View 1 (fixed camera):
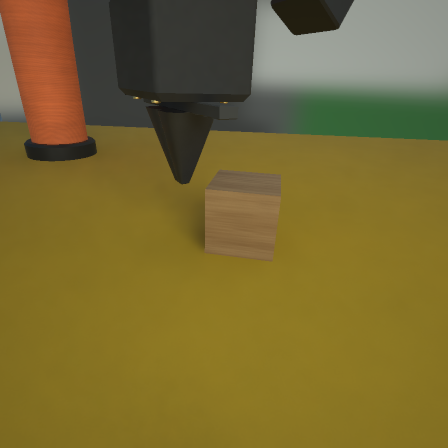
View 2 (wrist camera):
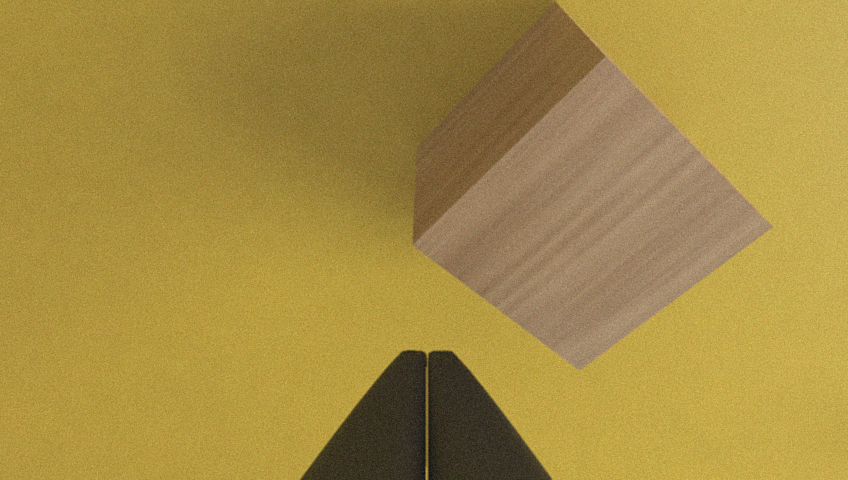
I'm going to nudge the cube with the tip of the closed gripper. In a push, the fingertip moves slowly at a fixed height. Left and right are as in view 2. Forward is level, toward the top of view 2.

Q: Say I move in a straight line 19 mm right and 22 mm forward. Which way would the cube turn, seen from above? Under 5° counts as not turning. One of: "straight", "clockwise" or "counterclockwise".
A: straight

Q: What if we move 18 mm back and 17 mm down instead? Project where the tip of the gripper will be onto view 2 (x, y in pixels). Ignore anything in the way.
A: [426, 370]

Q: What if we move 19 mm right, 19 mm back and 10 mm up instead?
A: [518, 460]

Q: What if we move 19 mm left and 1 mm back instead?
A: [338, 364]

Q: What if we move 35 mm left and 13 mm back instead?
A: [268, 405]

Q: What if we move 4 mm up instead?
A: [427, 373]

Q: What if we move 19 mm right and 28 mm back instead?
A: [508, 451]

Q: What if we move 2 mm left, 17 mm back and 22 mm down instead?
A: [420, 351]
